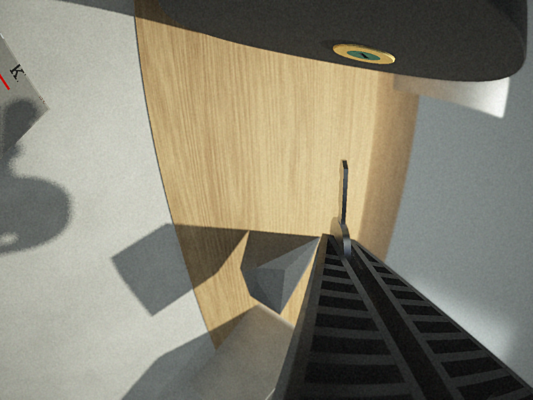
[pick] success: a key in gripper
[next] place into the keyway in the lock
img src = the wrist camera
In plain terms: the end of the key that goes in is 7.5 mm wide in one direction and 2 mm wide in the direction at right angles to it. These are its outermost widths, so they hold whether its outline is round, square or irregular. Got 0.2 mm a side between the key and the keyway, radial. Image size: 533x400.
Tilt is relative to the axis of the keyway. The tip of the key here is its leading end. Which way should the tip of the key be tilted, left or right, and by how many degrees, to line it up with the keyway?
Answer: Right, 10 degrees

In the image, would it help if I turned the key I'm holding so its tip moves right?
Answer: Yes

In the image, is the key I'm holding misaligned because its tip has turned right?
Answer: No
